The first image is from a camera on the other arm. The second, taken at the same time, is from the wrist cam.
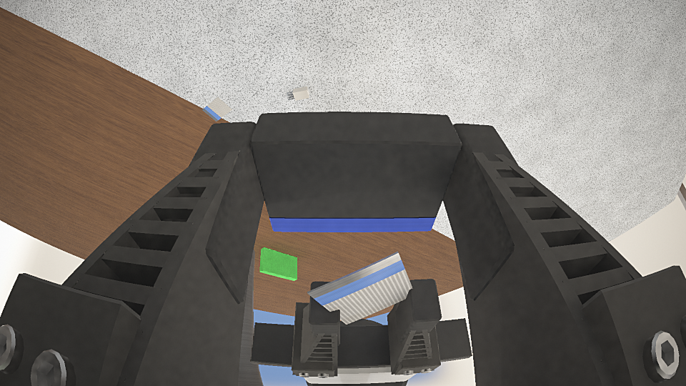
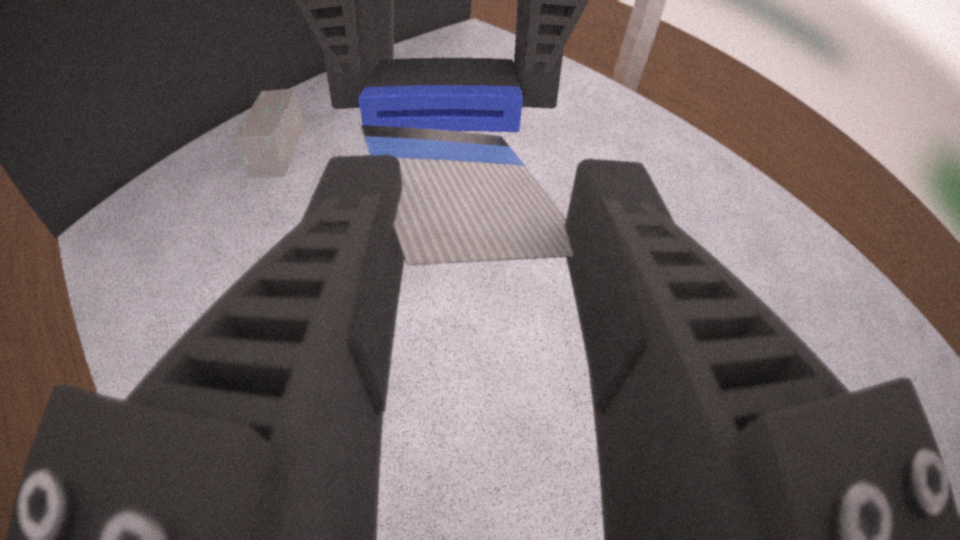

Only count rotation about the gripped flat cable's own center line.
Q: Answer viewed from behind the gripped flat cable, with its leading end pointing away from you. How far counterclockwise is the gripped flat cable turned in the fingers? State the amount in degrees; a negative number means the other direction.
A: -16.6
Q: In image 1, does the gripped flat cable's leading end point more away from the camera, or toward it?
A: toward
